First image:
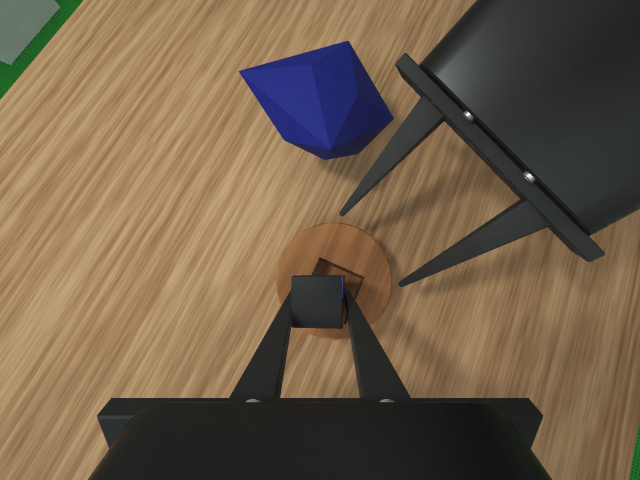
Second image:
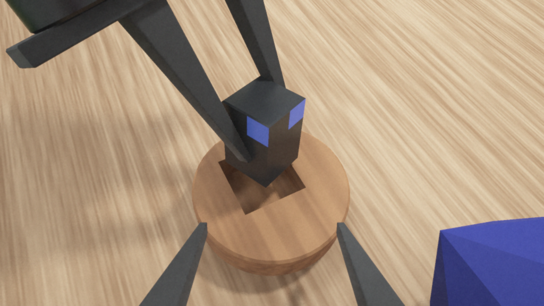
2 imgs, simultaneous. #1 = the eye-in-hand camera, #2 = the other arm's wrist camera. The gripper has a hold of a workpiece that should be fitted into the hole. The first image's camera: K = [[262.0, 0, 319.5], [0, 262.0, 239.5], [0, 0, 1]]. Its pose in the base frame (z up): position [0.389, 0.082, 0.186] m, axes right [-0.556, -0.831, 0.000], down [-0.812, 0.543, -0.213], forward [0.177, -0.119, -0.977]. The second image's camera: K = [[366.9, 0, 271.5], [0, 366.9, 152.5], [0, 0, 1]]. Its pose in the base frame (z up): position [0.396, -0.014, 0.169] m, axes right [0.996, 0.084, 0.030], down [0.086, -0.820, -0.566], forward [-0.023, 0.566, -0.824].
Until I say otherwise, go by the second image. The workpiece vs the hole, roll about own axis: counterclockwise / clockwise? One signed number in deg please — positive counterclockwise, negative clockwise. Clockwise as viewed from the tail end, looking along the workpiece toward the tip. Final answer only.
+24.1
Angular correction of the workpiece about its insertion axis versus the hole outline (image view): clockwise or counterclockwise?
clockwise
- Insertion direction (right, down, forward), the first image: [0.00, 0.21, 0.98]
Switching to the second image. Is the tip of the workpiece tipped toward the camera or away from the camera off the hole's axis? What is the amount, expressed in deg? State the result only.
9.6 degrees toward
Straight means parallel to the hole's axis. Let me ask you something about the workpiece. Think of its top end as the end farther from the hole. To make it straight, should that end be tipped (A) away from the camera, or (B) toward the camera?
B
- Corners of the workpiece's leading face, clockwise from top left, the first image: [306, 275], [344, 275], [344, 314], [306, 314]
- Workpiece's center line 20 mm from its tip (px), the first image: [320, 298]
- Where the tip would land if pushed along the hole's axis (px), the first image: [325, 295]
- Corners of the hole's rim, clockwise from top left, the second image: [217, 161], [275, 139], [306, 187], [245, 215]
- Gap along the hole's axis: 3.7 mm
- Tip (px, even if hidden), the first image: [325, 295]
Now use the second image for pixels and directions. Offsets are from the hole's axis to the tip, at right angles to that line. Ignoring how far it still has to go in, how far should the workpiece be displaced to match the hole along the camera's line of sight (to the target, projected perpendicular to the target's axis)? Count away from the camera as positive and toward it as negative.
-5.3 mm
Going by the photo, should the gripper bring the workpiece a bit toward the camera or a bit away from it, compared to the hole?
A bit toward the camera, 5.3 mm.
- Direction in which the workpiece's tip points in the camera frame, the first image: [0.14, 0.12, 0.98]
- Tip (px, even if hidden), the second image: [262, 160]
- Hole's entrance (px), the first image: [332, 289]
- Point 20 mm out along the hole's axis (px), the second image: [261, 149]
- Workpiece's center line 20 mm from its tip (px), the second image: [263, 128]
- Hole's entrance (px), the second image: [261, 174]
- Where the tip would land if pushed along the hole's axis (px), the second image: [261, 164]
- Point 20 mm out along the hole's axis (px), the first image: [334, 288]
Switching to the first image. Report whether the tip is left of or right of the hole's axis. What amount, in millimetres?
4.3 mm left
